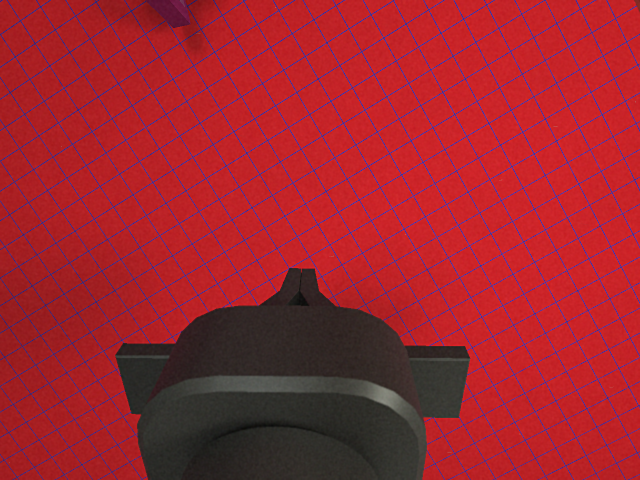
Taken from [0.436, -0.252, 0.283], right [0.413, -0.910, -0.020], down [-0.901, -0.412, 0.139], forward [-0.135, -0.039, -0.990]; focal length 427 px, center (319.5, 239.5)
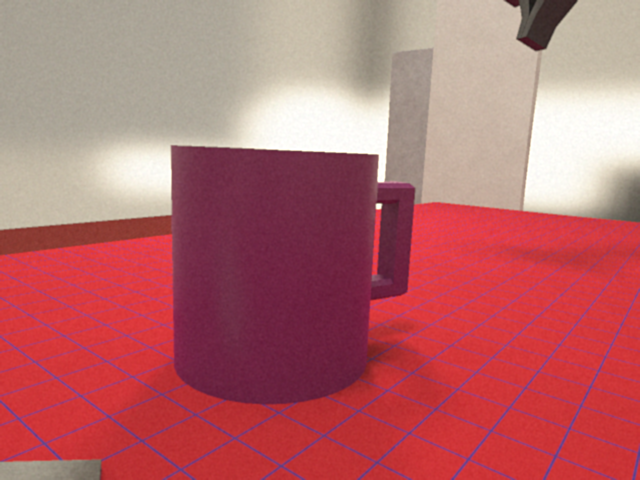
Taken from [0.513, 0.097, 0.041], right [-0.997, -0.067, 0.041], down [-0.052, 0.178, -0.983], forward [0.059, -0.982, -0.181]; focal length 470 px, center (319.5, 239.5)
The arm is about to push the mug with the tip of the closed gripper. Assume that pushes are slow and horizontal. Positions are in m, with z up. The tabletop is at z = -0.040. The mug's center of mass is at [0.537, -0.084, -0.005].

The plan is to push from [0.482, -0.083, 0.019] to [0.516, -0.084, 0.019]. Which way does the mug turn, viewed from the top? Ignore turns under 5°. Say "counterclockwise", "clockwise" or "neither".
neither

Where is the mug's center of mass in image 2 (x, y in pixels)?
[287, 270]
